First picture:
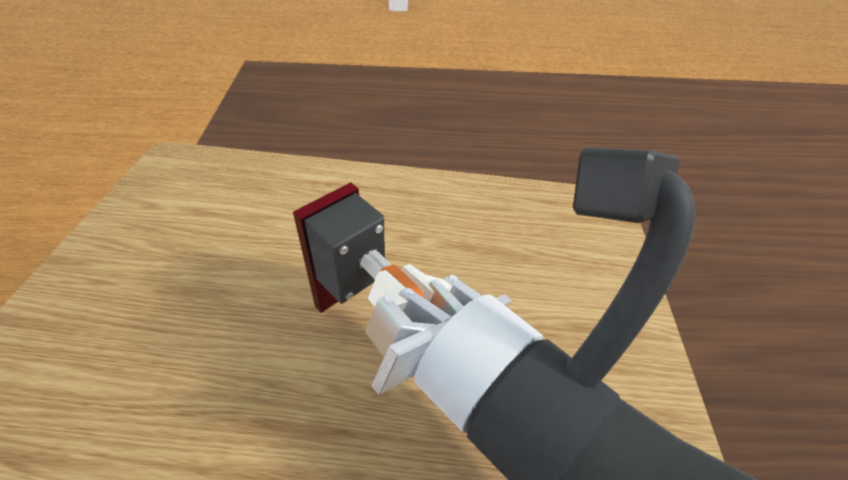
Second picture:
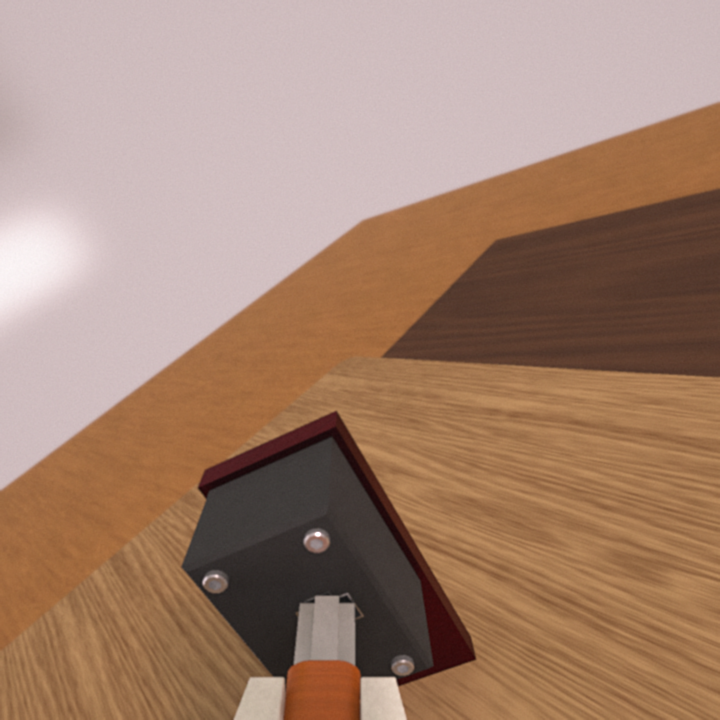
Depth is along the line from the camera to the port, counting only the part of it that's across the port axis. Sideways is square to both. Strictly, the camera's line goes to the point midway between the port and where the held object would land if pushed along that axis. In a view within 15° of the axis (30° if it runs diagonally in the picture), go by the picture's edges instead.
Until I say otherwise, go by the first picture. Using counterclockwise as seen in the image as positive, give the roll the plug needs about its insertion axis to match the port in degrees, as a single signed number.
27

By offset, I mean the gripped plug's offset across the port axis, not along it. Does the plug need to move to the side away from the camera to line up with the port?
Yes

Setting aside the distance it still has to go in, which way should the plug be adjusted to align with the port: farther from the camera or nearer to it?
Farther

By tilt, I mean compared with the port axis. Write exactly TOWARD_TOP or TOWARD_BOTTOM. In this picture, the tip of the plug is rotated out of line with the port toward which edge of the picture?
TOWARD_TOP

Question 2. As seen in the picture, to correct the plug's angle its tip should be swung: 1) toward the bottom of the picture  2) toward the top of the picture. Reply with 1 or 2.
1

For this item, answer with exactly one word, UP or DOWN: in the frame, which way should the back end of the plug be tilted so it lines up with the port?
UP
